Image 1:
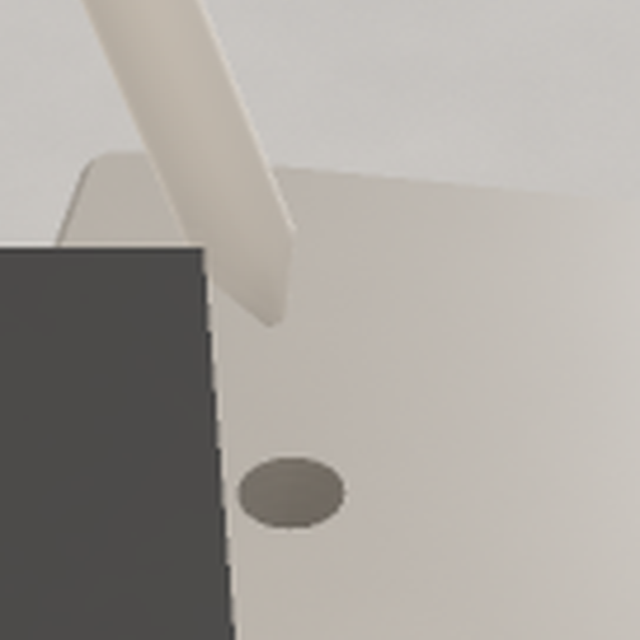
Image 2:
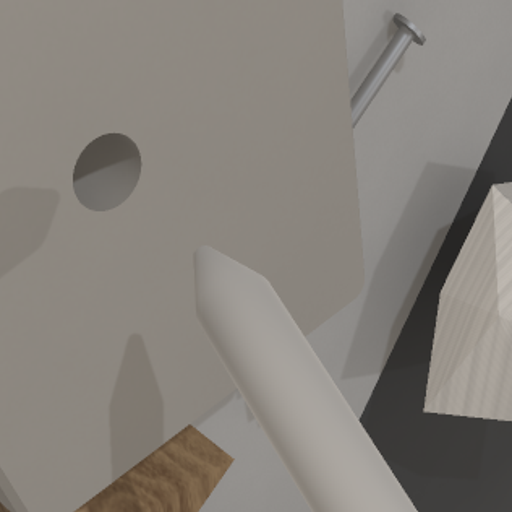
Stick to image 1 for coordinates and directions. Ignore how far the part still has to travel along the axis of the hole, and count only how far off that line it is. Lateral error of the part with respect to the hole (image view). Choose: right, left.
Left
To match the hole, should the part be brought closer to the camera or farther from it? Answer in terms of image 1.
Closer
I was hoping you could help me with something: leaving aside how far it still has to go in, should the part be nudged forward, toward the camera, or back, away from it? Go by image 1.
forward
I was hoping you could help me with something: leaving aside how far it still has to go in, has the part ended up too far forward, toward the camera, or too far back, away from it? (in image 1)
back
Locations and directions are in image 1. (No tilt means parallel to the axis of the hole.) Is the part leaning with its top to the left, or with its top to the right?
Top to the left
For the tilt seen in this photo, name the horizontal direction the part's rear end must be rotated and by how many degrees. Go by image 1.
Right, 17.0°
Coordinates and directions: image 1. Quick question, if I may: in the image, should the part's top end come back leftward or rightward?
It should come back 17.0° rightward.
